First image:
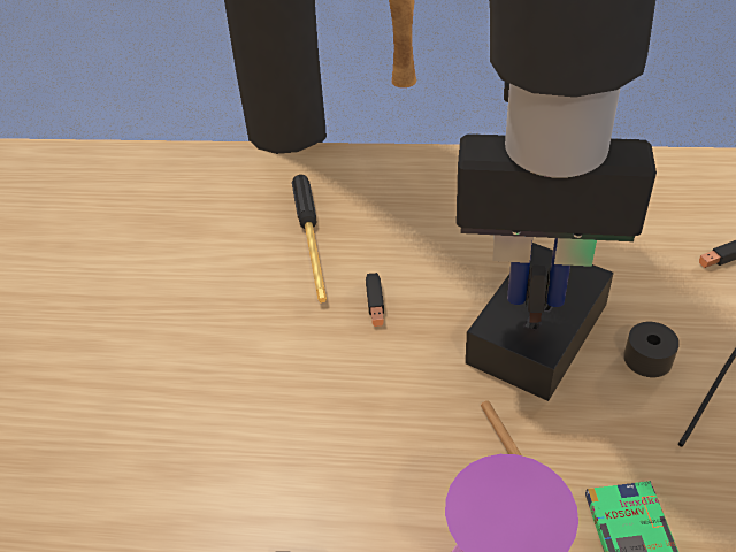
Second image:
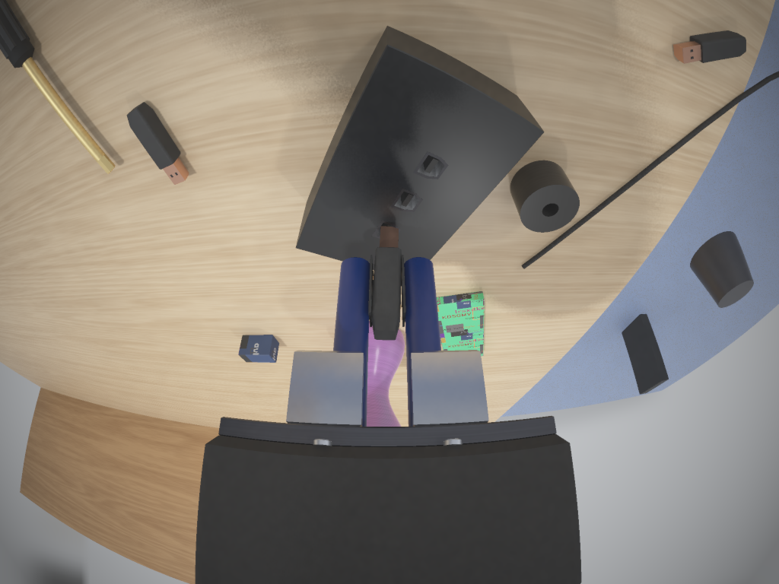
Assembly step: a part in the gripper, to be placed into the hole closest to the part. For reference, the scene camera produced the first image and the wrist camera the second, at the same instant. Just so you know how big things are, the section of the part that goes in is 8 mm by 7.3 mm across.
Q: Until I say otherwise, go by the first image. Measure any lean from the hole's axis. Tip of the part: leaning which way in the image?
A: Right
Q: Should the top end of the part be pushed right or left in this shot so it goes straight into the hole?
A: Right.
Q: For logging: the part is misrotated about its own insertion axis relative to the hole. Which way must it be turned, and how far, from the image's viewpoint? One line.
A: clockwise 26 degrees
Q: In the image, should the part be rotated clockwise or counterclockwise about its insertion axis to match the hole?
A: clockwise
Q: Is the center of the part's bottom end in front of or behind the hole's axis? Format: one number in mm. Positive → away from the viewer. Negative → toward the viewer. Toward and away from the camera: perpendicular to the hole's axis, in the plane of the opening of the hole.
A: 2.7
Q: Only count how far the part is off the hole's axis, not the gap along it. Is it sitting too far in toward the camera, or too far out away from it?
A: Too far out away from it
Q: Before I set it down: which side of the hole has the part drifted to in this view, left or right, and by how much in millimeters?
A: Right, 0.8 millimeters
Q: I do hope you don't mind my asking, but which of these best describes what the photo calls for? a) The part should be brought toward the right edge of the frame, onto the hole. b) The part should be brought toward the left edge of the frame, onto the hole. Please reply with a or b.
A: b
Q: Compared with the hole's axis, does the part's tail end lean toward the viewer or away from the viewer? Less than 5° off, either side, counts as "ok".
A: ok
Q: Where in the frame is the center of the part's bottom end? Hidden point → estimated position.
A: (535, 318)
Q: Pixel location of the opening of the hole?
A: (532, 324)
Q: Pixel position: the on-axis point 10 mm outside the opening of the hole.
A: (534, 313)
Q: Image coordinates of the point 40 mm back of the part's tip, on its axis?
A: (538, 277)
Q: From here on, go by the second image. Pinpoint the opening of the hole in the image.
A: (387, 231)
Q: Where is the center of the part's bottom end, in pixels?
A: (389, 232)
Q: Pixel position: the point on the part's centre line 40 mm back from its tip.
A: (385, 319)
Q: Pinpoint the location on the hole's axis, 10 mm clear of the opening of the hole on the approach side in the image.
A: (387, 249)
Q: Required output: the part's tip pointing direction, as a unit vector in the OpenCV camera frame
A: [0.04, -0.86, 0.52]
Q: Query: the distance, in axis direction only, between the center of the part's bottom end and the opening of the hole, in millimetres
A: 3.1 mm
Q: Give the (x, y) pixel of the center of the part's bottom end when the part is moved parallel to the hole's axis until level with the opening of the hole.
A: (389, 227)
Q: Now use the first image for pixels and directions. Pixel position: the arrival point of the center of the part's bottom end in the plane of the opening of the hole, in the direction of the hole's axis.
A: (534, 321)
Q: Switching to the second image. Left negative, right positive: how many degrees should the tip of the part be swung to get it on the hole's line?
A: -2°
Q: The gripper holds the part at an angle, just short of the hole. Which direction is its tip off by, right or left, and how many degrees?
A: Right, 2 degrees
